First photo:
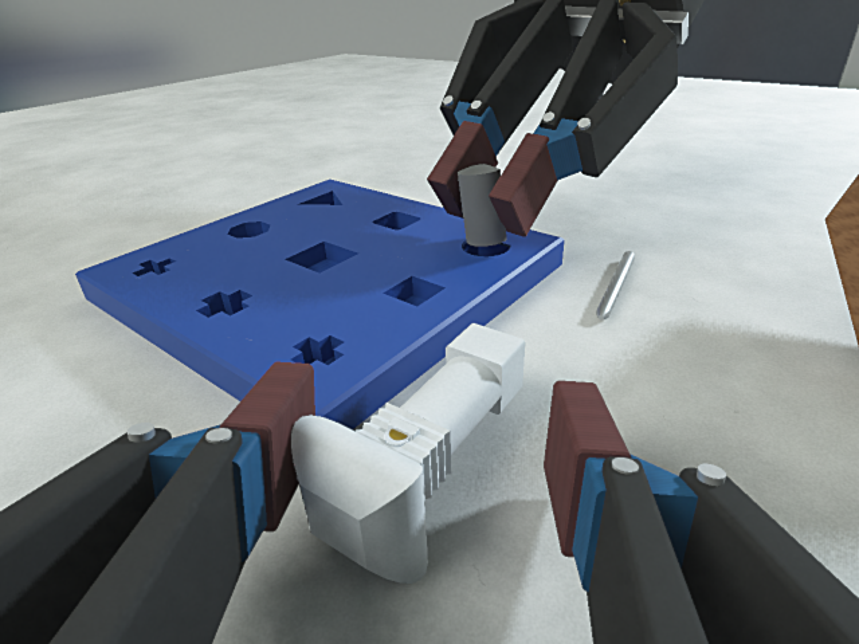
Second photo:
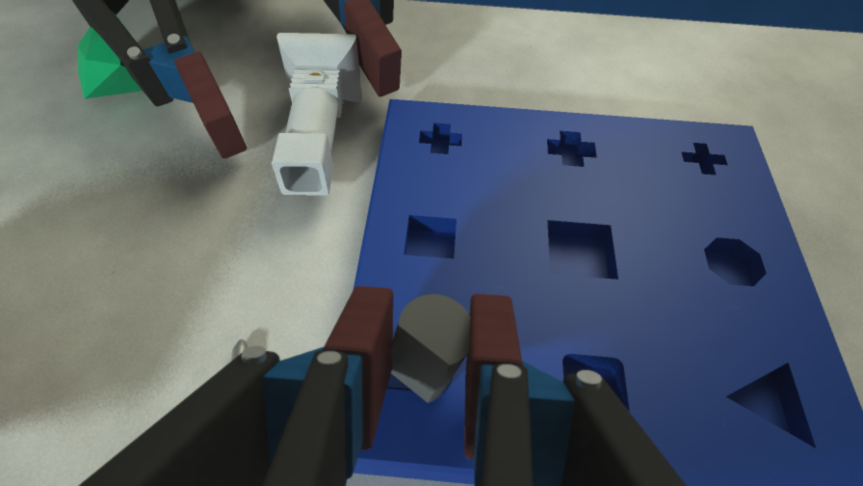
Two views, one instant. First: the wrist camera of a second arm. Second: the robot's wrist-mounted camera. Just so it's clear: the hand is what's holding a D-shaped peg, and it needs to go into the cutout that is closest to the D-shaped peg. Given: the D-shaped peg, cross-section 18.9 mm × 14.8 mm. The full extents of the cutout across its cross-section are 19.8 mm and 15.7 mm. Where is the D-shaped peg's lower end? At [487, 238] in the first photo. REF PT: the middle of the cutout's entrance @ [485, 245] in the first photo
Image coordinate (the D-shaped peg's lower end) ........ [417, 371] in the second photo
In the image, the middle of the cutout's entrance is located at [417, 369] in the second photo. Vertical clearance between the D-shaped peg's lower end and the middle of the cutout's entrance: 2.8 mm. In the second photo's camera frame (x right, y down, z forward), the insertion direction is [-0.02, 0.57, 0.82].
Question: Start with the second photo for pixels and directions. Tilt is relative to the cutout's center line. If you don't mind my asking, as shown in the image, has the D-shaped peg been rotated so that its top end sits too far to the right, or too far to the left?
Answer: Its top end sits 8.6° too far to the right.
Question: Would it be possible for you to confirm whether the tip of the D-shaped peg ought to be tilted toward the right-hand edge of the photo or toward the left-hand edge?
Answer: It ought to be tilted toward the right-hand edge.
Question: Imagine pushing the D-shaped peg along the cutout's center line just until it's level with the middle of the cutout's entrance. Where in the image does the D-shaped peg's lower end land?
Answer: [417, 374]
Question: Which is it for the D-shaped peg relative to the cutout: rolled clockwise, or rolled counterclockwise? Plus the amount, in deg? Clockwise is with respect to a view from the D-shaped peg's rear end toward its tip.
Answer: Clockwise, 31.6 degrees
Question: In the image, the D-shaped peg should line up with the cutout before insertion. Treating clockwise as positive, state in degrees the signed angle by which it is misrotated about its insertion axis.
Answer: +31.6°
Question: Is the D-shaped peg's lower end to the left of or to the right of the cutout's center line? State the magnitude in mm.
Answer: 0 mm
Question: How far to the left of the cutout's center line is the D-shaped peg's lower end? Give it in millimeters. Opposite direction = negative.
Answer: 0
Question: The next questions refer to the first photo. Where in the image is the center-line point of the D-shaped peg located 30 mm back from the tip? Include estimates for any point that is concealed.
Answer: [480, 169]
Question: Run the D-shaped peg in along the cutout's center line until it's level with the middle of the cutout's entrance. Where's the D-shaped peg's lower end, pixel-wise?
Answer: [487, 244]
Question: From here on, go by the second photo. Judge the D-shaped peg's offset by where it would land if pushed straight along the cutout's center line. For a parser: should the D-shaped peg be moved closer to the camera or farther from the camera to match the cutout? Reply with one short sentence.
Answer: It should be moved farther from the camera.
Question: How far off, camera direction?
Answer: 2 mm too close to the camera.
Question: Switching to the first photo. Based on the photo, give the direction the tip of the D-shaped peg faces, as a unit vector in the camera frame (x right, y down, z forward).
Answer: [0.15, 0.88, 0.45]
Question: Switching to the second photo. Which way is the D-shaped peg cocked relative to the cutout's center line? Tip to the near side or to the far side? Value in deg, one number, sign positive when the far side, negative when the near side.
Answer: 1.1
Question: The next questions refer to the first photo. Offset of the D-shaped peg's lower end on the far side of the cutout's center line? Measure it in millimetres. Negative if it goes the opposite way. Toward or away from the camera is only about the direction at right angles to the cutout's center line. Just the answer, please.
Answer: 2
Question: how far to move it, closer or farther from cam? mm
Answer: closer, 2 mm
